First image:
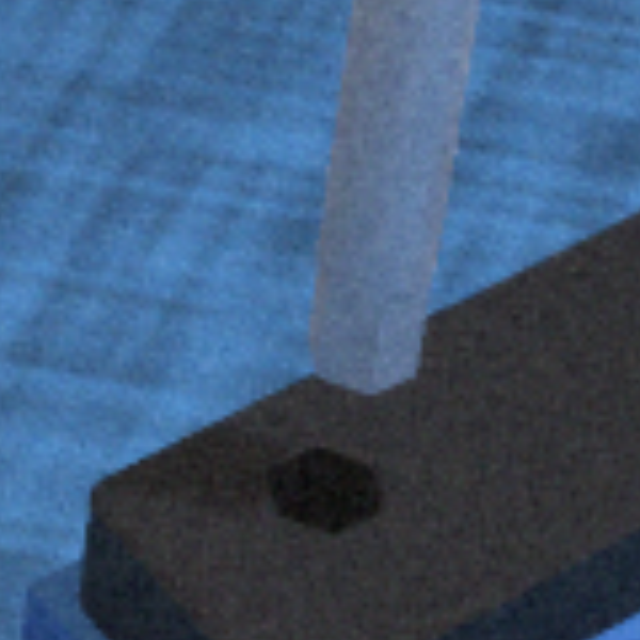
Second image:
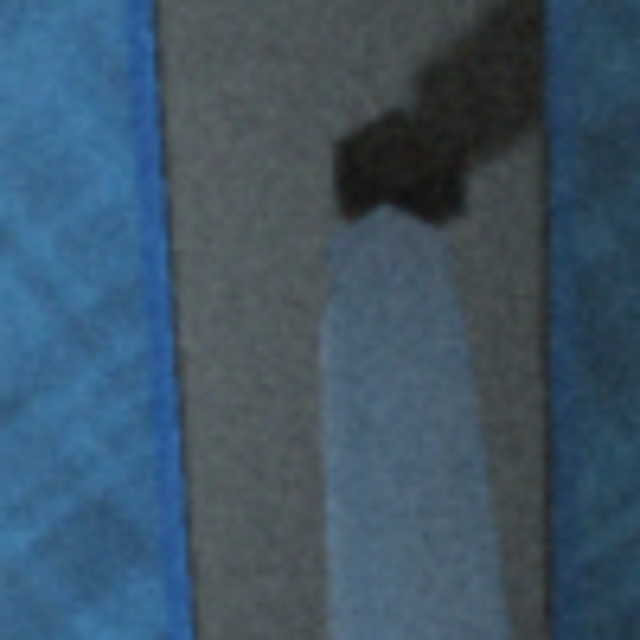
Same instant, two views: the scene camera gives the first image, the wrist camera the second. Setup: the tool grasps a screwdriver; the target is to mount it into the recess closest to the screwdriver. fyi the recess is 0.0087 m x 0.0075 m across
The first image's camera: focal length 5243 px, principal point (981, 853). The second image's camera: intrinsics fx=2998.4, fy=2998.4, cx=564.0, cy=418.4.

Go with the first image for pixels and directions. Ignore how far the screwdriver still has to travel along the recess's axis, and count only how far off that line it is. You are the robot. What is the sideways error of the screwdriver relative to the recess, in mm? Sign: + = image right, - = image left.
+1 mm
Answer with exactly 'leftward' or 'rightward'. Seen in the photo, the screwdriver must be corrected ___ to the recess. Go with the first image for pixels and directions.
leftward
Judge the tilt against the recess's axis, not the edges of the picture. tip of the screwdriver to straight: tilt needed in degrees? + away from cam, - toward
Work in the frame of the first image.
+5°
